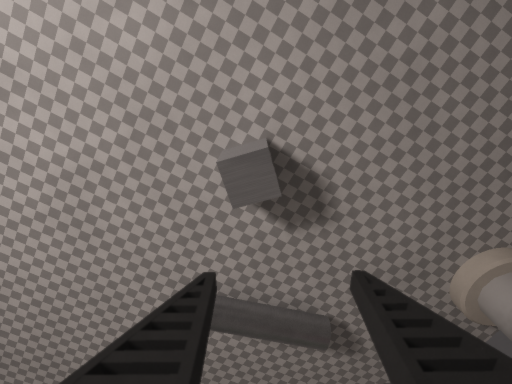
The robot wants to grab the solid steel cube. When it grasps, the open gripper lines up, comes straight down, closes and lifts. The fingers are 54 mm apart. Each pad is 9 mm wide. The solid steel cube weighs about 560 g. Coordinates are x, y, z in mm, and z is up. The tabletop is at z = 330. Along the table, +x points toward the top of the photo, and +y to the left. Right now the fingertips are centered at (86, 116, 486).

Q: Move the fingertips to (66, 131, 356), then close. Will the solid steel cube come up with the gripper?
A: No.
